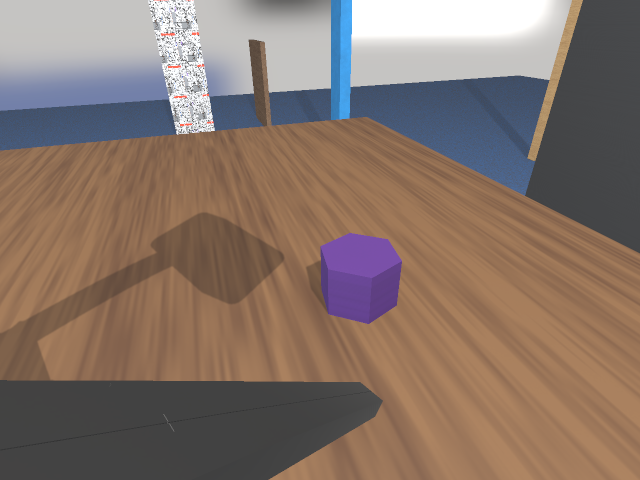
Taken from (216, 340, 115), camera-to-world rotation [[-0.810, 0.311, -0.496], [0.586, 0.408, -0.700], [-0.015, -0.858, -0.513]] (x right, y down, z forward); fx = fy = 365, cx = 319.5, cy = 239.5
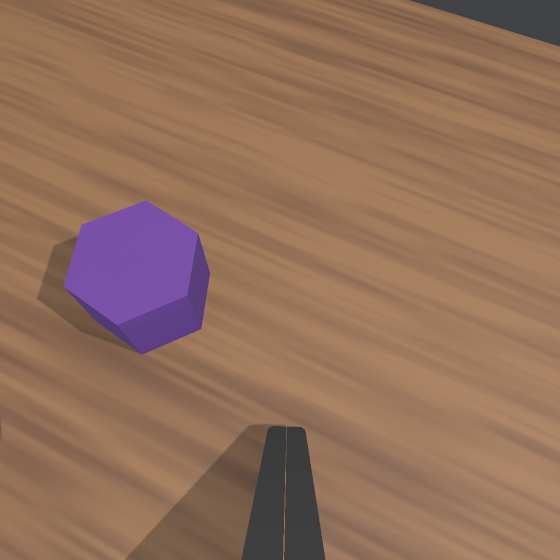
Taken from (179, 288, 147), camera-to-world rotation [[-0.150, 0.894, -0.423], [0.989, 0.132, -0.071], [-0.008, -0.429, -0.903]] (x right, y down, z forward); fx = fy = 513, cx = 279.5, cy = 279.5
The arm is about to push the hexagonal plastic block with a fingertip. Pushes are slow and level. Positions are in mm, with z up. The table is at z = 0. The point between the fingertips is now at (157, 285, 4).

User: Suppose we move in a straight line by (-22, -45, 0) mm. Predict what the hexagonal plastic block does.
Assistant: It slides, and turns clockwise by about 20° (seen from above).

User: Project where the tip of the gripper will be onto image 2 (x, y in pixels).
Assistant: (144, 331)
